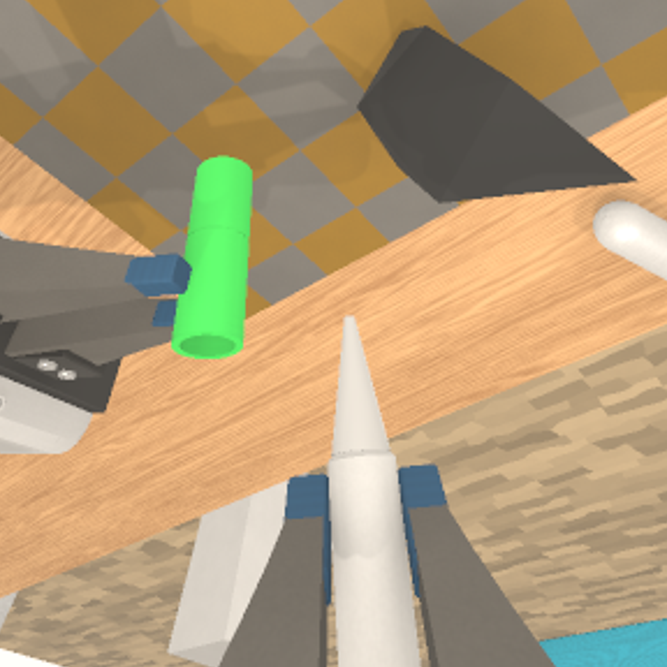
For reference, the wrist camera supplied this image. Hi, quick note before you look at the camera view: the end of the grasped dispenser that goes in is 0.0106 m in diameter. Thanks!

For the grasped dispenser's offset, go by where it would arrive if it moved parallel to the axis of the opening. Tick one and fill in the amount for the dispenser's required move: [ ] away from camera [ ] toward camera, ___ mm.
Away from camera, 13.3 mm
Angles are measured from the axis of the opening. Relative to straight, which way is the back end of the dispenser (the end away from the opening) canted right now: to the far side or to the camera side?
Far side
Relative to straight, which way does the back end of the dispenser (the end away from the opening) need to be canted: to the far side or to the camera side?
Camera side
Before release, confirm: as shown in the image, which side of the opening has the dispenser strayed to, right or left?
Right
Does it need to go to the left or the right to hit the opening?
left
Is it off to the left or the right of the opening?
right
